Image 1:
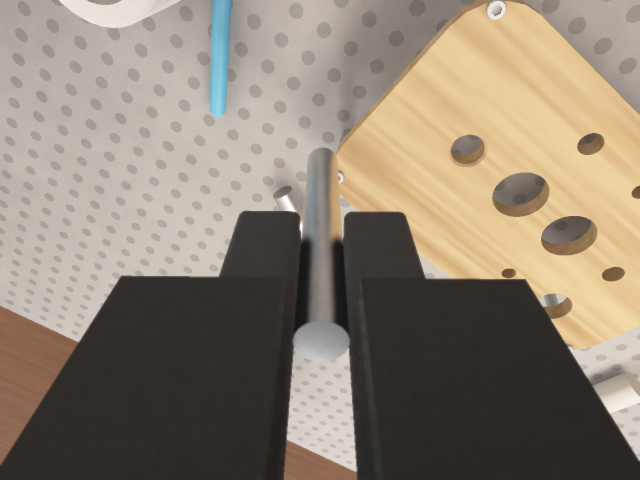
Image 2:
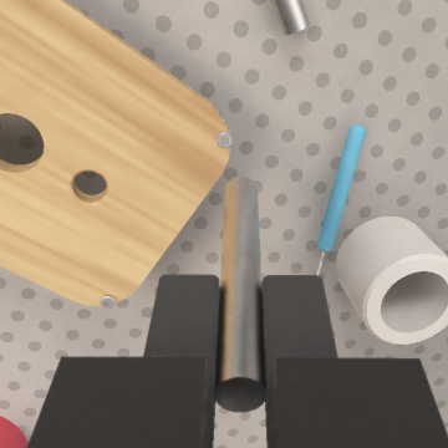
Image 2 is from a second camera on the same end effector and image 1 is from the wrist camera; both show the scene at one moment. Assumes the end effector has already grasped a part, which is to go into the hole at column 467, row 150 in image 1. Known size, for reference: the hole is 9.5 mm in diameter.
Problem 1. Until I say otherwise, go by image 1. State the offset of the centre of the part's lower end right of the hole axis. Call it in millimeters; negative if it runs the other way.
-41.3
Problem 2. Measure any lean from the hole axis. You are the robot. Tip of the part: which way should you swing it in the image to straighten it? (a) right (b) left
a
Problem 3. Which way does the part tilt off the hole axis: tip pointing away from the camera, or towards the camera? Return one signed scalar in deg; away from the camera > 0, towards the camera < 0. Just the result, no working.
+6
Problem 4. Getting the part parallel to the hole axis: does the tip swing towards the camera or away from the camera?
Towards
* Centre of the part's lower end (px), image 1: [322, 161]
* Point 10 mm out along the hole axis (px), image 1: [471, 167]
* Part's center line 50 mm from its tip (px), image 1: [321, 263]
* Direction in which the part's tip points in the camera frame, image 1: [0.02, -0.53, 0.85]
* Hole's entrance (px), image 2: [89, 187]
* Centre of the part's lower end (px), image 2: [241, 190]
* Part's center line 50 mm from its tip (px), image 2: [240, 312]
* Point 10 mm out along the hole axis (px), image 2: [86, 201]
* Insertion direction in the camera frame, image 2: [-0.16, -0.46, 0.88]
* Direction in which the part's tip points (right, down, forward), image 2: [0.00, -0.55, 0.83]
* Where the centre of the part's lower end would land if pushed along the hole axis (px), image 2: [235, 175]
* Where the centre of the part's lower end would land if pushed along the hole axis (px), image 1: [328, 144]
